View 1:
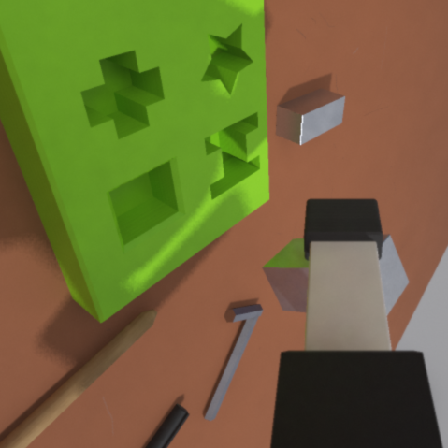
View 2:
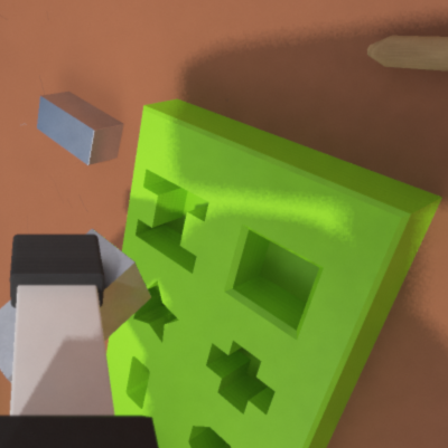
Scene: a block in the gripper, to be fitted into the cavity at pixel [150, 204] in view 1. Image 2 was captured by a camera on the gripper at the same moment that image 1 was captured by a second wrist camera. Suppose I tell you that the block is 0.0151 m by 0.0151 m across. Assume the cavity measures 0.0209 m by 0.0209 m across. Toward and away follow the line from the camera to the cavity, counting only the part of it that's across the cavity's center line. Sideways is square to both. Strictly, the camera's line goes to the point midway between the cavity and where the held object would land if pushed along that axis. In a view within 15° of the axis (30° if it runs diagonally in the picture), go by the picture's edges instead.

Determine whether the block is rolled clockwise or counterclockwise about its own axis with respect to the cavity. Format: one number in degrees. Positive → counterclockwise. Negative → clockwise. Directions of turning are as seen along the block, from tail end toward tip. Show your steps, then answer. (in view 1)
Across its tip, its midline runs from (277, 252) to (297, 294)
Matched to the cavity, that would run from (277, 252) to (297, 293)
So it's rolled about 1° clockwise
So: -1
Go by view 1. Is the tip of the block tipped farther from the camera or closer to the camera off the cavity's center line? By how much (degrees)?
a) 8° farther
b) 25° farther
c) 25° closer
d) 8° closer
b
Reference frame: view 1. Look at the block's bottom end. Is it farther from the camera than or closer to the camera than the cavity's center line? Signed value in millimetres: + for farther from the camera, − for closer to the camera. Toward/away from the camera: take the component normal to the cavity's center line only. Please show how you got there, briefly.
View 1: tip at (287, 273), cavity at (150, 204)
View 2: tip at (122, 262), cavity at (268, 280)
Let g be the gap along the axis, d the offset away from view 1's camera, and s the offset downward in view 1
s ≈ -3.3 mm
In view 1 it looks 44.8 mm out along the axis: 0.72 g + 0.7 d + 0.01 s = 44.8
In view 2 it looks -18.8 mm across the axis (down is positive): -0.93 d + 0.36 s = -18.8
Solving: g = 43.9 mm, d = 18.9 mm
So: 18.9
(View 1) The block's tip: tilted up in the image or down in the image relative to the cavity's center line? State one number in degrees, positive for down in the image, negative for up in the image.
19
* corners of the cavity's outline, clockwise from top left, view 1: (112, 193), (172, 162), (181, 213), (127, 247)
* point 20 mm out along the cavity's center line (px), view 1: (194, 231)
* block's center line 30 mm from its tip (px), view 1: (367, 275)
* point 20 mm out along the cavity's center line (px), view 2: (221, 305)
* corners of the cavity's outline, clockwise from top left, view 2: (245, 230), (316, 269), (293, 332), (229, 290)
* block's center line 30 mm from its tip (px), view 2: (25, 349)
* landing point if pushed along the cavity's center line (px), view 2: (238, 216)
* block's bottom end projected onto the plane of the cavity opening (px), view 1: (189, 215)
